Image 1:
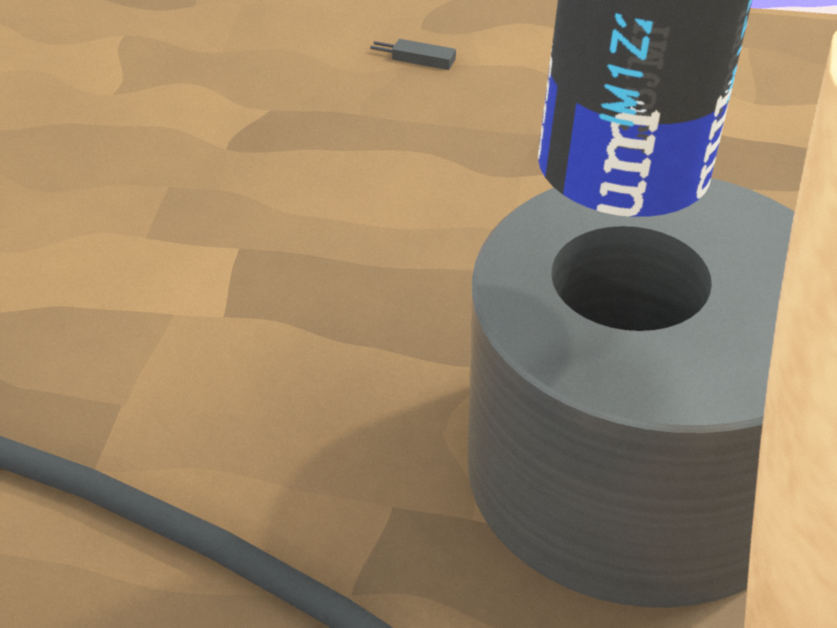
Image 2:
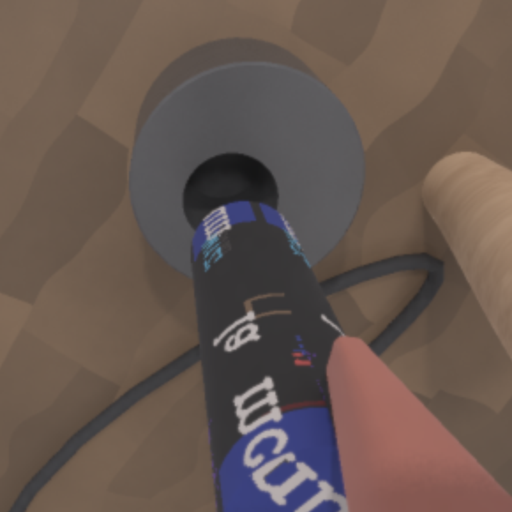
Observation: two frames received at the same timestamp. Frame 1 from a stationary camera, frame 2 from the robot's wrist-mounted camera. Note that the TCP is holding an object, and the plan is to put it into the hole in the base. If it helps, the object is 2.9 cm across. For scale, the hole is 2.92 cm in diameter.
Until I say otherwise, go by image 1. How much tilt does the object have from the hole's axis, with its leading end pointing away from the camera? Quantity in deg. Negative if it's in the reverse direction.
-1.5

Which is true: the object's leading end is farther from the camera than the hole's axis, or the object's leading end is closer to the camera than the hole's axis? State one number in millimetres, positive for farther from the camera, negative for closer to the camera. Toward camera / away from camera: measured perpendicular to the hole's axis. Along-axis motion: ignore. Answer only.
-4.4

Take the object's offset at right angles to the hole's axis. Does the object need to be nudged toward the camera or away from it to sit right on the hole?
Away from it

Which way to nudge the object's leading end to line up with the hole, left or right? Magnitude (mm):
right, 3.5 mm

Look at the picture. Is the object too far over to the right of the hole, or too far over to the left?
left

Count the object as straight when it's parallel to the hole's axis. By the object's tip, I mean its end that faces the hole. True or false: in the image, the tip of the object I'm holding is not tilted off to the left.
False

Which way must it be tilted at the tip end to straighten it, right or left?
right
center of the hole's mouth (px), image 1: (631, 276)
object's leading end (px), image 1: (624, 163)
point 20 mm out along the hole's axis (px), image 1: (642, 189)
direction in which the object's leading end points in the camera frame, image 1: [-0.05, 0.75, 0.67]
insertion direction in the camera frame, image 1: [0.01, 0.74, 0.68]
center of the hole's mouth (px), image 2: (230, 200)
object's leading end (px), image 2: (243, 252)
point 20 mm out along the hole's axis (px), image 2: (235, 223)
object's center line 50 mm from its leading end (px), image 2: (266, 330)
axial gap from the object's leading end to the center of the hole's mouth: 28.2 mm
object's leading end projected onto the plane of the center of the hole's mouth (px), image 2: (235, 216)
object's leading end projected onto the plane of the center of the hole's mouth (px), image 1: (609, 289)

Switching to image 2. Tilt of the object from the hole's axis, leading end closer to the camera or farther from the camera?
farther

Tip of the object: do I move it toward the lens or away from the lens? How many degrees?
Toward the lens, 3.0°

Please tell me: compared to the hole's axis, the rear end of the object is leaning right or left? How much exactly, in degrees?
right, 1.2 deg

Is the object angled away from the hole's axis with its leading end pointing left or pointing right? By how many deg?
left, 1.2 deg
